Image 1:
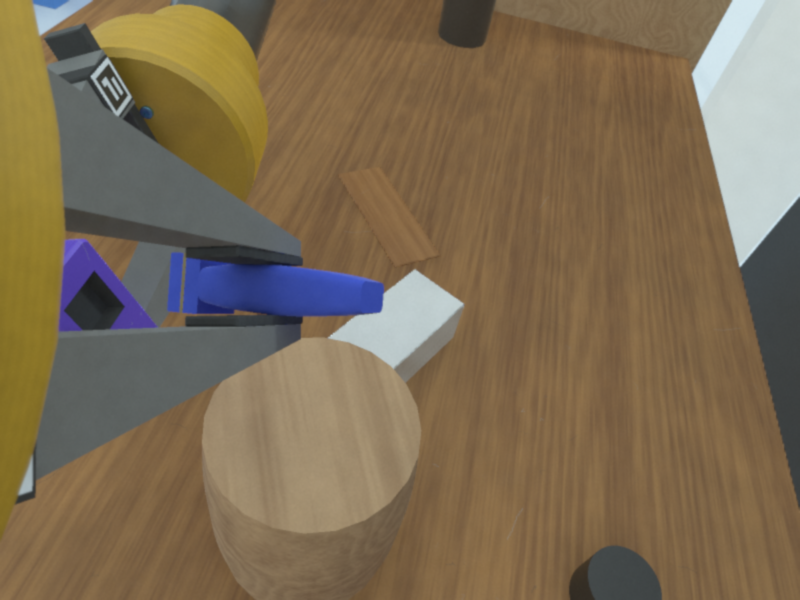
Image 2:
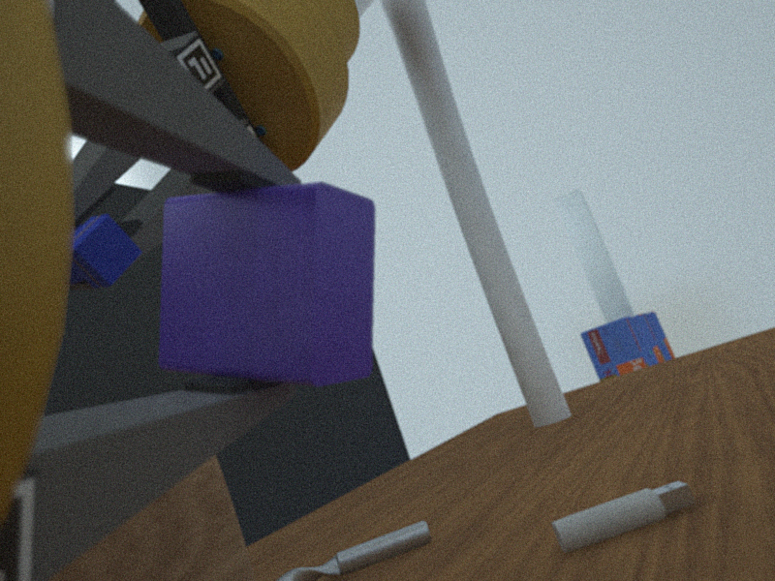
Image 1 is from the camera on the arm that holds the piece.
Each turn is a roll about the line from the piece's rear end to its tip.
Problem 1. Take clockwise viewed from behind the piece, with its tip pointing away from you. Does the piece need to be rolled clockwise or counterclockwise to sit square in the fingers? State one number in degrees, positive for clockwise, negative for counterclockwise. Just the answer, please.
0
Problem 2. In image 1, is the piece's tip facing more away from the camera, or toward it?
away
